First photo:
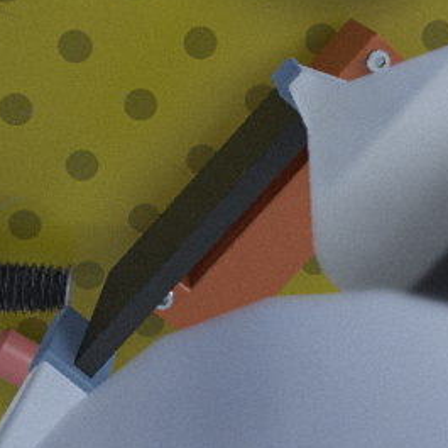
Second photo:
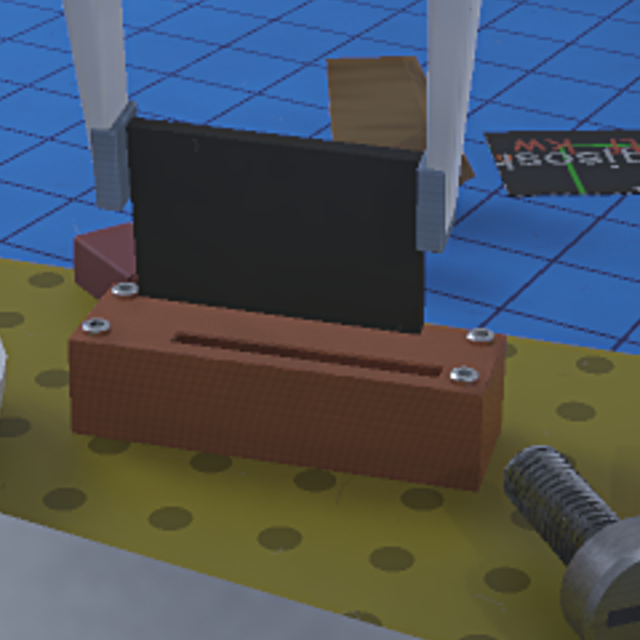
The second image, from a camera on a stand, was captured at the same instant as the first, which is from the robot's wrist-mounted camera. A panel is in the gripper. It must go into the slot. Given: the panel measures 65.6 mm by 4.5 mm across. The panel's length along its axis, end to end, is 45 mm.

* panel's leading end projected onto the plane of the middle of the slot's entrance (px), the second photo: (279, 402)
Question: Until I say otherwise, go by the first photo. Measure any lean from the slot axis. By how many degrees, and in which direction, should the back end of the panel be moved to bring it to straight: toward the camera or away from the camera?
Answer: 7°, away from the camera
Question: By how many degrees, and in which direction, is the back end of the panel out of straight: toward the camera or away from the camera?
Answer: 7°, toward the camera
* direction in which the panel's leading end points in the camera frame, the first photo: [0.00, -0.15, 0.99]
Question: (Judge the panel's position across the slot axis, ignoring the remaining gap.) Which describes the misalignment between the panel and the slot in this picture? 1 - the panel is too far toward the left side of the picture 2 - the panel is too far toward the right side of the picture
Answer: 1
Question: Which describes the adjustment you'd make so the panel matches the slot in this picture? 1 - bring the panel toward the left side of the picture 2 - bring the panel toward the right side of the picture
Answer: 2
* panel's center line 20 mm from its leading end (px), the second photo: (277, 236)
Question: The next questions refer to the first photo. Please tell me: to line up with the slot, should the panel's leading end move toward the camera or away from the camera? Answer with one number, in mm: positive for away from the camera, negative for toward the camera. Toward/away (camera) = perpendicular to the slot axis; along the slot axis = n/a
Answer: 21.1
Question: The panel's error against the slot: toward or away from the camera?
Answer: Toward
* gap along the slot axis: 23.7 mm
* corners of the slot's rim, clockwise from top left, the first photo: (331, 112), (343, 123), (190, 290), (177, 281)
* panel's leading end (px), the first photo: (200, 183)
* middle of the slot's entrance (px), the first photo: (259, 203)
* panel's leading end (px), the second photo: (279, 310)
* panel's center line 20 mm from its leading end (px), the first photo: (197, 208)
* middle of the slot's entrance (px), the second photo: (306, 353)
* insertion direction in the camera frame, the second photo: [-0.02, 0.91, 0.41]
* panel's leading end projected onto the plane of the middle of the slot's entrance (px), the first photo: (193, 151)
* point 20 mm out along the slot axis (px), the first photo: (271, 233)
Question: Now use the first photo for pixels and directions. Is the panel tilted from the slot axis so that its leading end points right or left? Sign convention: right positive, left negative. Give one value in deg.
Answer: 5
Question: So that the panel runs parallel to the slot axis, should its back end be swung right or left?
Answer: right
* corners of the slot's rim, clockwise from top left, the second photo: (178, 331), (442, 366), (438, 376), (172, 340)
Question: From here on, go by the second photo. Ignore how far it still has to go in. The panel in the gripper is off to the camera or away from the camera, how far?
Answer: To the camera, 24.0 mm.
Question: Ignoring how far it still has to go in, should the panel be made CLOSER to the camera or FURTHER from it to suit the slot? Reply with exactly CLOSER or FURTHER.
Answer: FURTHER
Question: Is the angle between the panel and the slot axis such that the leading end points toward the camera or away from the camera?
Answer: away
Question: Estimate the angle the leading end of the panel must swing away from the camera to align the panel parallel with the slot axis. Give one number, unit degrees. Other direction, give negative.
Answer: -8
